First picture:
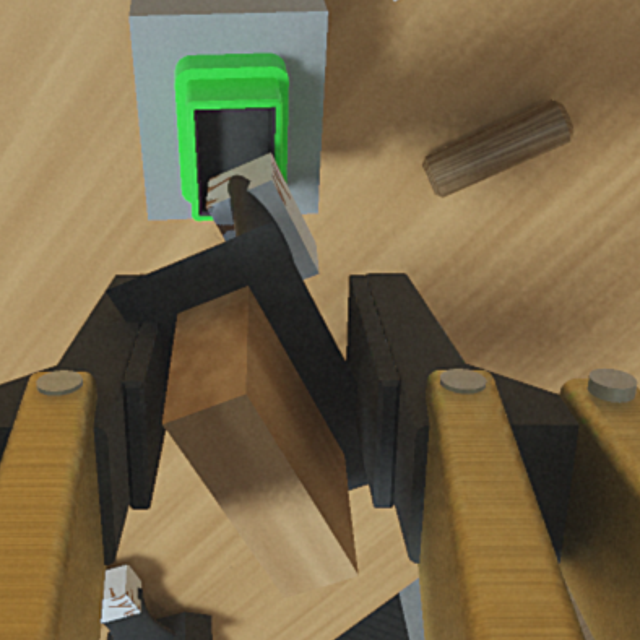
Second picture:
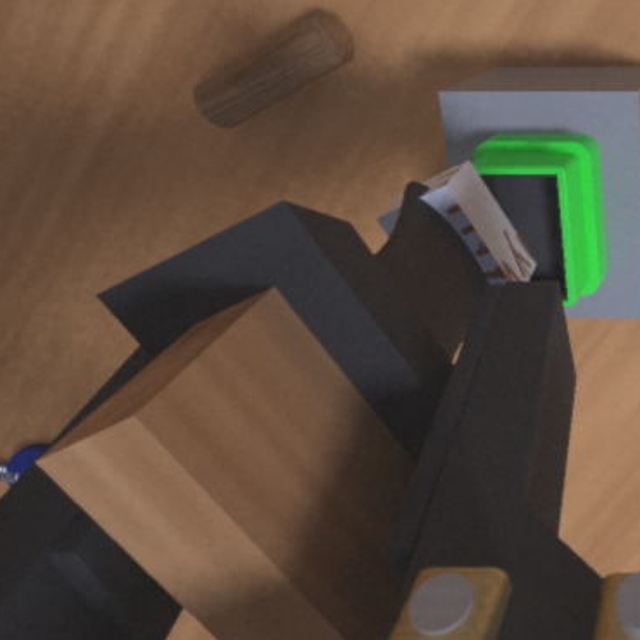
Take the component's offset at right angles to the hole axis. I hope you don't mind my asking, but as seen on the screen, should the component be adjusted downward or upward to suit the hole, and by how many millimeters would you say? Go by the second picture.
Downward, 4.9 mm
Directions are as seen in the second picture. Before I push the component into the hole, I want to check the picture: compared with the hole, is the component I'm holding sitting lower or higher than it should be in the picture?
higher
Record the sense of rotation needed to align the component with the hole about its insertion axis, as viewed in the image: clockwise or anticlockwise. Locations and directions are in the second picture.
clockwise
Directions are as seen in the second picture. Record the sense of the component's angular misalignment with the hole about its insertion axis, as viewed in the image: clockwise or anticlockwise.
anticlockwise
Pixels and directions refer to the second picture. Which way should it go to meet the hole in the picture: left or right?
Right
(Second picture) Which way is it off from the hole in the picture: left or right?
Left
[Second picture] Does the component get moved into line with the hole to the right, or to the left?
right
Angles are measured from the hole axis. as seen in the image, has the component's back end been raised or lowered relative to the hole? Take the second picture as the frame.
it's been lowered.
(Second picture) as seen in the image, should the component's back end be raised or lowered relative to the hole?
it should be raised.
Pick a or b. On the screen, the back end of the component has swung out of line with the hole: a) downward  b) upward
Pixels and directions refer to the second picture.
a
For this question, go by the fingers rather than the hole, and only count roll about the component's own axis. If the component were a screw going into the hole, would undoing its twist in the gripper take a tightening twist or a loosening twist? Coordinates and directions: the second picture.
It would take a tightening twist of 24.9 degrees.
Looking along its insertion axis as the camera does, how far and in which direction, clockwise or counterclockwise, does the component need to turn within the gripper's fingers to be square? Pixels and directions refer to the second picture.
It needs to turn 24.9° clockwise in the fingers.
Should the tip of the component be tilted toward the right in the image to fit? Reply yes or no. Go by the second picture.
yes
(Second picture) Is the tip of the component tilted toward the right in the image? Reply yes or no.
no
